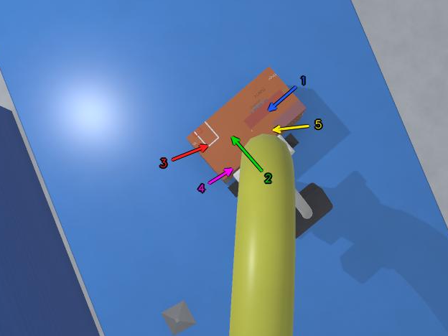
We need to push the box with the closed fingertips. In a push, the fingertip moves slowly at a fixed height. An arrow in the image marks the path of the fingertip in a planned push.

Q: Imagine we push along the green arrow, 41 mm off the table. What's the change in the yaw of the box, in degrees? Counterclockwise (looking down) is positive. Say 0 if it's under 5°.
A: -16
